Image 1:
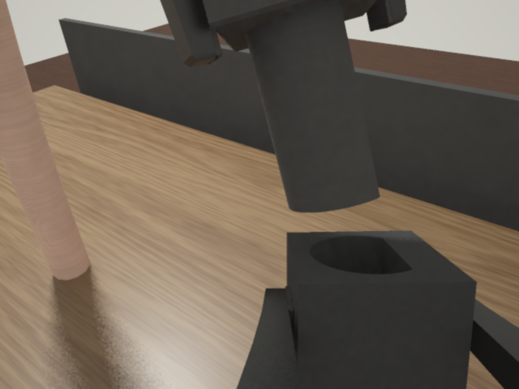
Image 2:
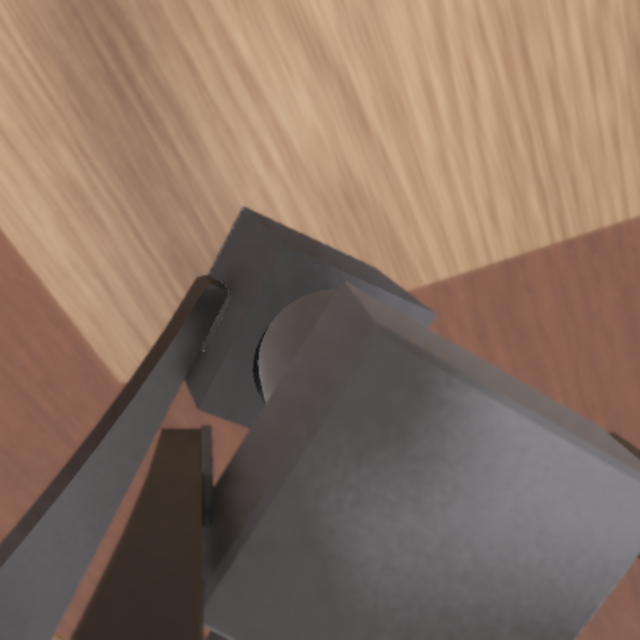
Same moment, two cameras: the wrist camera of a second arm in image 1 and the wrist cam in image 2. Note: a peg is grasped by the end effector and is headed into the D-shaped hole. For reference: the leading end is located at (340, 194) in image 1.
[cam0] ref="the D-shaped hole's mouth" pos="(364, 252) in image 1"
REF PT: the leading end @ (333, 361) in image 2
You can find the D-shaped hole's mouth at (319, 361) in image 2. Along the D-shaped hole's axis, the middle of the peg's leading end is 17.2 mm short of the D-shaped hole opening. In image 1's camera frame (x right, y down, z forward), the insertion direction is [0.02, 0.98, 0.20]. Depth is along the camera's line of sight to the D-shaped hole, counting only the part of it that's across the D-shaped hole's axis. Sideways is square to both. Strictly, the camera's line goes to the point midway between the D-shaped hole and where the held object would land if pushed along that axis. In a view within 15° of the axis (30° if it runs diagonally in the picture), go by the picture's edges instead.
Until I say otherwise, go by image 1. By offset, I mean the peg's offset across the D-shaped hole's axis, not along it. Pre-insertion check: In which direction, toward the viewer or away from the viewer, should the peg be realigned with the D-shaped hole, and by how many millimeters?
Toward the viewer, 4 mm
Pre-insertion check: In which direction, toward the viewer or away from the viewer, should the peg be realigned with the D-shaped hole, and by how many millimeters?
Toward the viewer, 4 mm
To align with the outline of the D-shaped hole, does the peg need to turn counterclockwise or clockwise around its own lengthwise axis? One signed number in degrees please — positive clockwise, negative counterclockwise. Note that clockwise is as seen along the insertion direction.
-3
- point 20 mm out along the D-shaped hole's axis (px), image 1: (367, 189)
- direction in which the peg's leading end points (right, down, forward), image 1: [0.25, 0.95, 0.19]
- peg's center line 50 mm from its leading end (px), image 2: (385, 466)
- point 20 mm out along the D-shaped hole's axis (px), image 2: (350, 399)
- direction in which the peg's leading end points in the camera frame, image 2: [-0.01, -0.20, 0.98]
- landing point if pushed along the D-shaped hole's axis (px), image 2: (307, 331)
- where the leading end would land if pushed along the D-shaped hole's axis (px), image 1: (338, 246)
